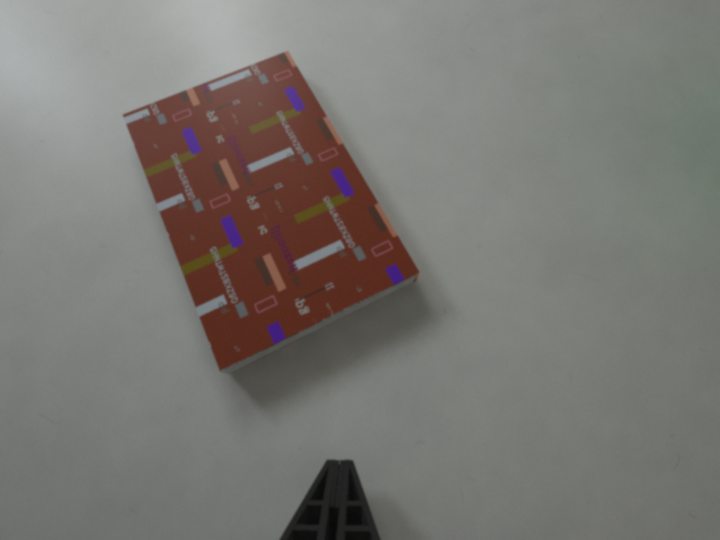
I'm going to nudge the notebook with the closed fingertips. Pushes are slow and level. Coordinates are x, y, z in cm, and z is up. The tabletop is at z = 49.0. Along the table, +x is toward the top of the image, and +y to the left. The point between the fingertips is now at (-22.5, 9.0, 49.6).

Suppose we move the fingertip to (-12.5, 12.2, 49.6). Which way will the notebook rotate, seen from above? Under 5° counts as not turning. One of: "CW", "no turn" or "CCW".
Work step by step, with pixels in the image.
The push goes from (339, 479) to (276, 247).
In the image, it goes mostly up.
The center of mass is at (262, 193).
The push's line passes through the center of mass.
Pushing up, through the center of mass, slides it with almost no turn.
Answer: no turn
